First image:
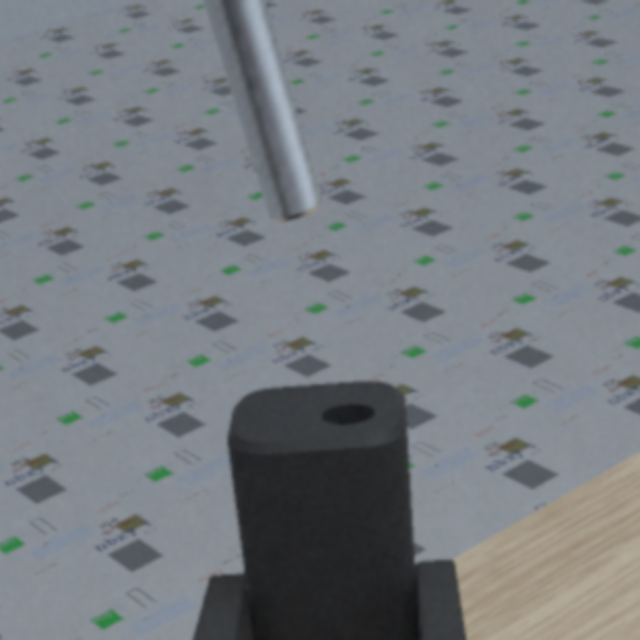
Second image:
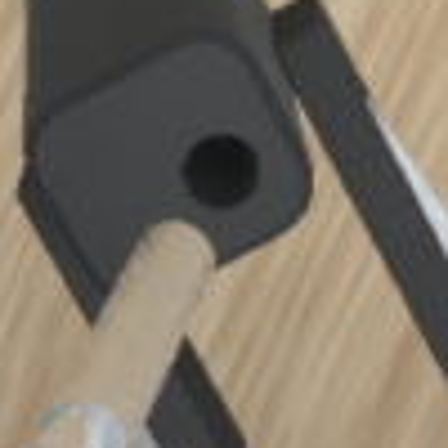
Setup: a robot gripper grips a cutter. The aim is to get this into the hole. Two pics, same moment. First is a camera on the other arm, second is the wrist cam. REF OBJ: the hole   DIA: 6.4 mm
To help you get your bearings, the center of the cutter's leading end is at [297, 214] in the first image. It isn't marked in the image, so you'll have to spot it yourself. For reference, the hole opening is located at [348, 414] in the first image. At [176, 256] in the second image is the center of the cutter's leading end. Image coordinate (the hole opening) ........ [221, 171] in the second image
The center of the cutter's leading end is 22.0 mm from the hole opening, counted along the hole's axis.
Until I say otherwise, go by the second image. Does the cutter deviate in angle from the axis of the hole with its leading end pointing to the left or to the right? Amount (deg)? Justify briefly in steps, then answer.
Leading end at [176, 256]
30 mm back along its center line: [97, 415]
If it were straight, that would be at [194, 404]
The difference has a component of 97.7 px to the left
At about 14.96 px/mm, that's 97.7 / 14.96 = 6.5 mm
Its tail end leans asin(6.5 / 30) = 13° that way, so its leading end points to the right
Answer: right, 13 deg
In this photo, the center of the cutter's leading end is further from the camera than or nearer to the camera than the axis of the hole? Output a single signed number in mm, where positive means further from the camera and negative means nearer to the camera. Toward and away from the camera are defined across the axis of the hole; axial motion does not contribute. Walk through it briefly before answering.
The second image: leading end at [176, 256], hole at [221, 171]
The first image: leading end at [297, 214], hole at [348, 414]
Let g be the gap along the axis, d the offset away from the second image's camera, and s the offset to the right in the second image
s ≈ -4.5 mm
In the second image it looks 5.6 mm out along the axis: 0.3 g + 0.95 d + 0.03 s = 5.6
In the first image it looks 21.5 mm out along the axis: 0.93 g - 0.33 d - 0.14 s = 21.5
Solving: g = 22.1 mm, d = -0.9 mm
Answer: -0.9
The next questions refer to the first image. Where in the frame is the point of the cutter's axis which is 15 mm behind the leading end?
[254, 69]
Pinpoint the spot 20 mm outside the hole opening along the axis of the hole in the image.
[333, 237]
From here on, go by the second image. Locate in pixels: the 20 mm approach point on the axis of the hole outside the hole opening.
[235, 251]
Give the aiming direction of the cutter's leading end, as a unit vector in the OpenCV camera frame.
[0.20, -0.49, 0.85]
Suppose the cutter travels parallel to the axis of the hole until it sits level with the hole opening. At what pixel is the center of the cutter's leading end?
[165, 168]
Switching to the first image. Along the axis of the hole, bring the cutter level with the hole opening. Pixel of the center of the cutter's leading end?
[315, 408]
